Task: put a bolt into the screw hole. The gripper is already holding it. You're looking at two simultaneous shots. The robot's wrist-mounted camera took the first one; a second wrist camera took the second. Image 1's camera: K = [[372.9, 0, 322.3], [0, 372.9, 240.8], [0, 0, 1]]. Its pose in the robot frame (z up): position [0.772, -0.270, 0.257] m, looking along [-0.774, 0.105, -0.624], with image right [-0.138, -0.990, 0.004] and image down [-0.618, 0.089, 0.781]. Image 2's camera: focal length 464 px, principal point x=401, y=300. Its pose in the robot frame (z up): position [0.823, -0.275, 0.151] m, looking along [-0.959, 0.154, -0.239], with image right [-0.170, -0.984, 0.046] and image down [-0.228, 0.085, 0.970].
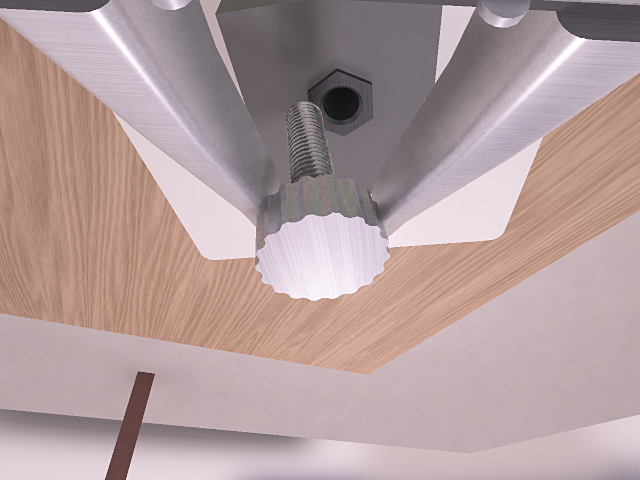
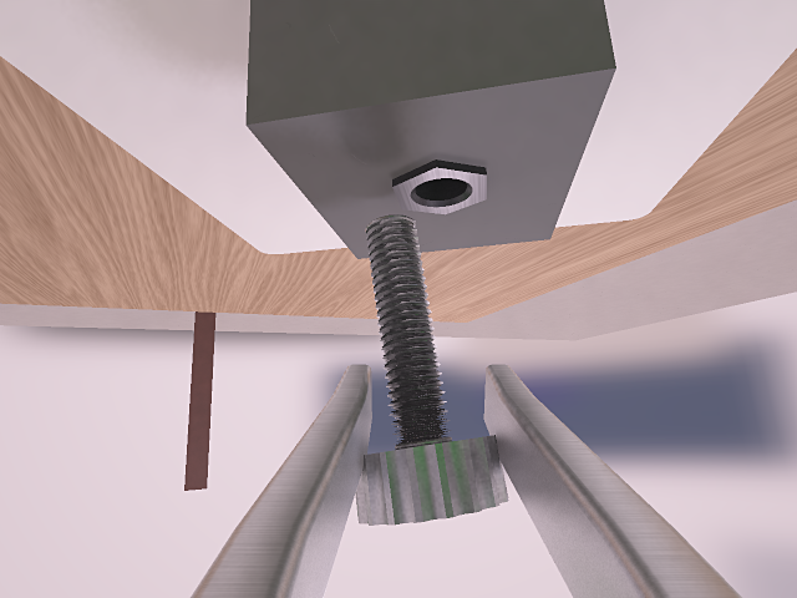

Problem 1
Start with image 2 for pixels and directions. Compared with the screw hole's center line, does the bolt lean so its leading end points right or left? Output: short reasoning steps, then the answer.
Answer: Leading end at x=390, y=226
50 mm back along its center line: x=409, y=354
If it were straight, that would be at x=396, y=356
The difference has a component of 14.2 px right
At about 2.83 px/mm, that's 14.2 / 2.83 = 5.0 mm
Its tail end leans asin(5.0 / 50) = 6° that way, so its leading end points left
=> left

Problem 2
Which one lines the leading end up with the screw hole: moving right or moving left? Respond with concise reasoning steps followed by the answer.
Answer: Leading end at x=390, y=226, screw hole at x=441, y=193
Gap along the axis ≈ 13.3 mm
Pushed straight in, it lands at x=389, y=194
Its miss has a component of 52.3 px left
Scale that way ≈ 2.56 px/mm
Offset = 52.3 / 2.56 = 20.4 mm
=> right

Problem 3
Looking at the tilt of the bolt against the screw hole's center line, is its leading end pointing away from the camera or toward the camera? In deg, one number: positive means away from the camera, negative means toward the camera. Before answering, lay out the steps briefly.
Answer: If it were straight, the bolt would be seen about 67° from end-on
It's seen about 63° from end-on
Its tail end leans 67 - 63 = 4° toward the camera, so its leading end points away from the camera
=> 4

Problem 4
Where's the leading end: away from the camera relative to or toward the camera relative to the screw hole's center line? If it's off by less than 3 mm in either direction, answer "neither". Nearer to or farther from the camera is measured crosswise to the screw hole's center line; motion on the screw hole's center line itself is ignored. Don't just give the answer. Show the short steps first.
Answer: Image 2: leading end at x=390, y=226, screw hole at x=441, y=193
Image 1: leading end at x=303, y=117, screw hole at x=341, y=106
Let g be the gap along the axis, d the offset away from image 2's camera, and s the offset to the right in image 2
s ≈ -20.4 mm
In image 2 it looks 10.4 mm out along the axis: 0.9 g + 0.44 d + 0.03 s = 10.4
In image 1 it looks 3.9 mm out along the axis: 0.52 g + 0.85 d + 0.06 s = 3.9
Solving: g = 13.3 mm, d = -2.1 mm
=> neither
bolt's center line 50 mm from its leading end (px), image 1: x=311, y=175
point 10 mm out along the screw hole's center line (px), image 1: x=341, y=116
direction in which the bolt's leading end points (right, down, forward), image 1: [-0.10, -0.74, 0.67]
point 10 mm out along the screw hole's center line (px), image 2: x=443, y=217
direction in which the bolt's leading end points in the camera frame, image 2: [-0.14, -0.94, 0.30]
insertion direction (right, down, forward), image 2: [-0.05, -0.97, 0.24]
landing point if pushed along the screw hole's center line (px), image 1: x=304, y=103

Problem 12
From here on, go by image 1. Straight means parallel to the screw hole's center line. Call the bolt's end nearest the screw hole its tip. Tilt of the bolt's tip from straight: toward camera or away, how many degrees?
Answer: Away, 4°

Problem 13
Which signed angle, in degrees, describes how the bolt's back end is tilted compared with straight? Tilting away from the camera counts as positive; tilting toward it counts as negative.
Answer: -4°
